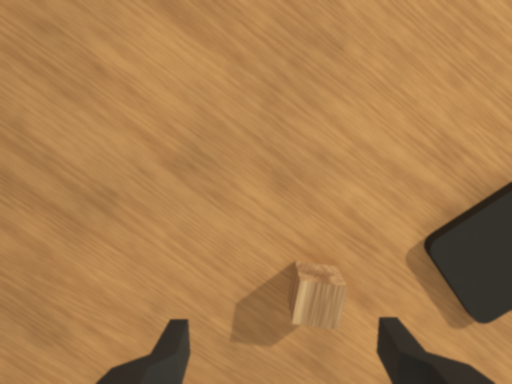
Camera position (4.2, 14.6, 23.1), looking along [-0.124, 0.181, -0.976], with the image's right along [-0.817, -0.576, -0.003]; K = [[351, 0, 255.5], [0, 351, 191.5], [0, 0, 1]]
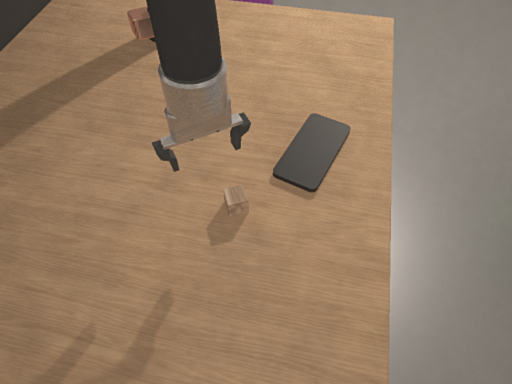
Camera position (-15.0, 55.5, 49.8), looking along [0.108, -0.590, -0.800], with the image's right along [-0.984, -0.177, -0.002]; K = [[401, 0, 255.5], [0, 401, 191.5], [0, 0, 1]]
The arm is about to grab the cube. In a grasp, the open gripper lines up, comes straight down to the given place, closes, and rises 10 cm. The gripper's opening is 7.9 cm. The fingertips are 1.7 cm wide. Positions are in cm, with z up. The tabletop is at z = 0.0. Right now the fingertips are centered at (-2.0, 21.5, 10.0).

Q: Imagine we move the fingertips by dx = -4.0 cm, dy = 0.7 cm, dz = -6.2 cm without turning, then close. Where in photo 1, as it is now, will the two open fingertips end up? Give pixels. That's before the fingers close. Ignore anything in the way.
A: (258, 315) and (387, 314)

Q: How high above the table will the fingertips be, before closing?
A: 3.8 cm

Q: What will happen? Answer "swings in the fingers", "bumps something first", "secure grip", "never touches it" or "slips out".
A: never touches it

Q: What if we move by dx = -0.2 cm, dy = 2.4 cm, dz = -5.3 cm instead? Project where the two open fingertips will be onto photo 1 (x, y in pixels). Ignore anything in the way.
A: (186, 311) and (323, 310)

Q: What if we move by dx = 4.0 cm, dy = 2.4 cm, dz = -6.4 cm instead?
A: (131, 265) and (263, 263)

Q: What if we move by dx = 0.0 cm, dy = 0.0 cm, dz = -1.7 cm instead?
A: (196, 314) and (365, 313)
